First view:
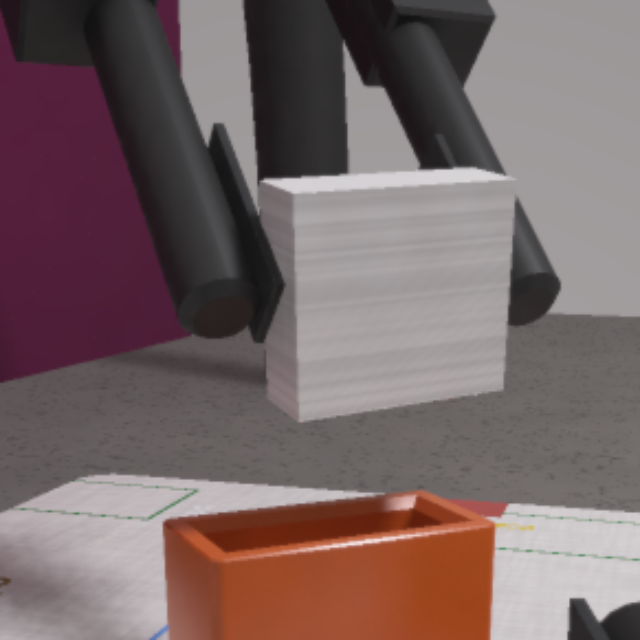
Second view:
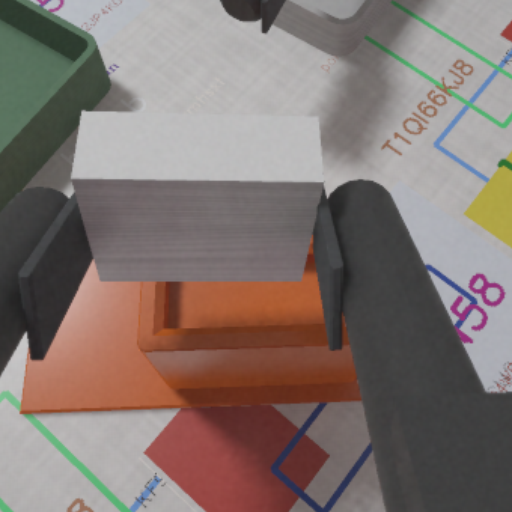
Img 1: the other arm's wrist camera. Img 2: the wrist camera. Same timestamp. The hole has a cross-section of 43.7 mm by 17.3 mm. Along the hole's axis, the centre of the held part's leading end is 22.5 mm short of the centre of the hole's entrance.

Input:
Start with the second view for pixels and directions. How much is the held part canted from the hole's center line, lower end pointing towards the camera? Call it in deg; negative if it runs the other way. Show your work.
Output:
Lower end at x=203, y=251
30 mm back along its center line: x=201, y=167
If it were straight, that would be at x=186, y=190
The difference has a component of 20.6 px away from the camera
At about 5.24 px/mm, that's 20.6 / 5.24 = 3.9 mm
Its back end leans asin(3.9 / 30) = 7° that way, so its lower end points towards the camera
Final answer: +7

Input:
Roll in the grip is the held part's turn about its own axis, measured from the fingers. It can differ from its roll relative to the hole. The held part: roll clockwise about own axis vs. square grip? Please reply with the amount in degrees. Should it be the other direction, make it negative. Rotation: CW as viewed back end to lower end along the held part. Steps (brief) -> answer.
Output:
Across its lower end, its midline runs from x=103, y=250 to x=299, y=251
Square in the fingers, that would run from x=103, y=250 to x=299, y=252
So it's rolled about 0°
Final answer: 0

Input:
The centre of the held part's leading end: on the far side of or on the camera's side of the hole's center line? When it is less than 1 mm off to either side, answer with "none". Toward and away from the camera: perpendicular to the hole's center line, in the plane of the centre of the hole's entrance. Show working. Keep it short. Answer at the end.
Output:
The second view: lower end at x=203, y=251, hole at x=257, y=287
The first view: lower end at x=387, y=393, hole at x=330, y=521
Let g be the gap along the axis, d the offset away from the second view's camera, and s the offset to the right in the second view
s ≈ -10.3 mm
In the second view it looks 8.3 mm out along the axis: 0.3 g + 0.95 d + 0.1 s = 8.3
In the first view it looks 22.6 mm out along the axis: 0.96 g - 0.22 d - 0.15 s = 22.6
Solving: g = 22.6 mm, d = 2.7 mm
Final answer: far side

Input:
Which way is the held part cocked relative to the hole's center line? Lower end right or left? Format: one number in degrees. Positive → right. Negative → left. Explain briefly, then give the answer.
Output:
Lower end at x=203, y=251
30 mm back along its center line: x=201, y=167
If it were straight, that would be at x=186, y=190
The difference has a component of 18.0 px right
At about 5.91 px/mm, that's 18.0 / 5.91 = 3.0 mm
Its back end leans asin(3.0 / 30) = 6° that way, so its lower end points left
Final answer: -6
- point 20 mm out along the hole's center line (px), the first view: x=330, y=410
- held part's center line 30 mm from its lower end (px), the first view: x=389, y=219
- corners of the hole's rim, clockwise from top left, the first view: x=198, y=522, x=413, y=498, x=458, y=519, x=232, y=548
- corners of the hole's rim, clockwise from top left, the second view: x=165, y=255, x=347, y=249, x=352, y=320, x=162, y=326
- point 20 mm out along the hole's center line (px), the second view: x=255, y=258
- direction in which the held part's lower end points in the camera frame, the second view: [-0.10, 0.58, 0.81]
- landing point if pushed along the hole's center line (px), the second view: x=212, y=284
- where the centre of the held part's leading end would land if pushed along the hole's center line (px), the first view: x=385, y=516

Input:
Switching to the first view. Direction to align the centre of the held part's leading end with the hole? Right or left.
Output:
left

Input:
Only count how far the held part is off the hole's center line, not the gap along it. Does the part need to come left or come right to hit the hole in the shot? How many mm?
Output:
Left, 10.0 mm
